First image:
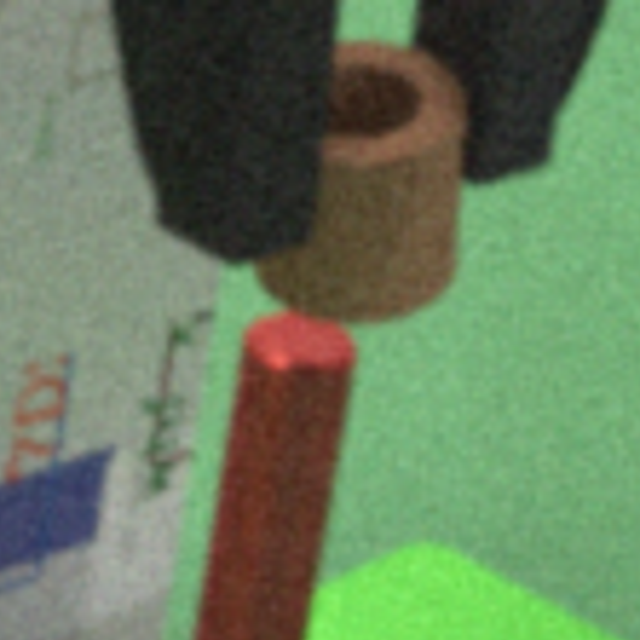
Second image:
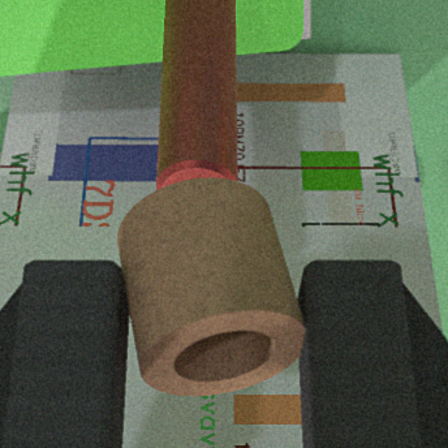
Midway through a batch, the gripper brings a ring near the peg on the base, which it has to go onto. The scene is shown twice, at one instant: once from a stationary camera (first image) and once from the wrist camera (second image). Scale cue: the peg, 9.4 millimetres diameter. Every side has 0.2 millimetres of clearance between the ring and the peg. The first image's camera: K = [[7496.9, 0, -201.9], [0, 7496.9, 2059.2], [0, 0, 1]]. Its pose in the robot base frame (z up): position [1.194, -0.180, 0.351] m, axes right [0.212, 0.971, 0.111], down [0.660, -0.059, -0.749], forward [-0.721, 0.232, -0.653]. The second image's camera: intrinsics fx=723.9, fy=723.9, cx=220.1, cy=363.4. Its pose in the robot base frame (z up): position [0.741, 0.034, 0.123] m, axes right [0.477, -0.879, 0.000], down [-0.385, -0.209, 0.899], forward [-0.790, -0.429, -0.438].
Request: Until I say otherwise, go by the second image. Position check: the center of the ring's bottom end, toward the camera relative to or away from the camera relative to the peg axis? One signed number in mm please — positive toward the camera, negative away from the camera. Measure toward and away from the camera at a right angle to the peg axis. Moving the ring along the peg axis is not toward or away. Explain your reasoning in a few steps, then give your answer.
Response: The second image: leading end at [194, 229], peg at [197, 192]
The first image: leading end at [354, 265], peg at [302, 337]
Let g be the gap along the axis, d the offset away from the second image's camera, and s the offset to the right in the second image
s ≈ -0.2 mm
In the second image it looks 3.8 mm out along the axis: 0.77 g + 0.63 d = 3.8
In the first image it looks 3.1 mm across the axis (right is positive): -0.72 d - 0.7 s = 3.1
Solving: g = 8.3 mm, d = -4.1 mm
Answer: 4.1
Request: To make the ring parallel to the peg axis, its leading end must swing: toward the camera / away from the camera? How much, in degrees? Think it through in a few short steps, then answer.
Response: If it were straight, the ring would be seen about 54° from end-on
It's seen about 53° from end-on
Its back end leans 54 - 53 = 1° toward the camera, so its leading end points away from the camera
Answer: 1° toward
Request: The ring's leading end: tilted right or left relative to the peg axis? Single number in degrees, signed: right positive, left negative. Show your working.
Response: Leading end at [194, 229]
10 mm back along its center line: [213, 310]
If it were straight, that would be at [192, 313]
The difference has a component of 20.8 px right
At about 10.26 px/mm, that's 20.8 / 10.26 = 2.0 mm
Its back end leans asin(2.0 / 10) = 12° that way, so its leading end points left
Answer: -12
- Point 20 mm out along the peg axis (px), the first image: [341, 106]
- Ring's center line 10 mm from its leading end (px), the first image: [357, 158]
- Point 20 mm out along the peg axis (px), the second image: [194, 349]
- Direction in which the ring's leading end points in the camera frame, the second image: [-0.20, -0.87, 0.44]
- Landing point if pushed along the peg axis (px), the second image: [195, 167]
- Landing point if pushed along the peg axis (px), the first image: [338, 359]
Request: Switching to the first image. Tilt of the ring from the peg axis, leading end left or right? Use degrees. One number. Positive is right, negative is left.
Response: 7
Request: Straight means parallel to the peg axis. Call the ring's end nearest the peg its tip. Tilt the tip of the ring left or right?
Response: Left
